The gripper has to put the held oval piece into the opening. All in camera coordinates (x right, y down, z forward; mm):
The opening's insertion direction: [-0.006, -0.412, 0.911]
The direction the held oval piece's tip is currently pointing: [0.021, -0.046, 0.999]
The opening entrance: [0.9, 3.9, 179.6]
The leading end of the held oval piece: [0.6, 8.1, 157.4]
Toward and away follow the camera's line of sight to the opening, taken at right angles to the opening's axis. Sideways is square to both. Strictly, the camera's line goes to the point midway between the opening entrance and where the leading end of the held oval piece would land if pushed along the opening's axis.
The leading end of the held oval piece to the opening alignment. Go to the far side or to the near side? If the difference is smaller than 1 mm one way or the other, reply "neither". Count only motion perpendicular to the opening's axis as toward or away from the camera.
Far side

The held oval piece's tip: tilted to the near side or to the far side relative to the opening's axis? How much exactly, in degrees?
21.7° to the far side

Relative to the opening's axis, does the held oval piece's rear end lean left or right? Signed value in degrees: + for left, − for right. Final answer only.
+1.0

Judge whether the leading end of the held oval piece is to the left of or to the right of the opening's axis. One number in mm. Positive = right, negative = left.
0
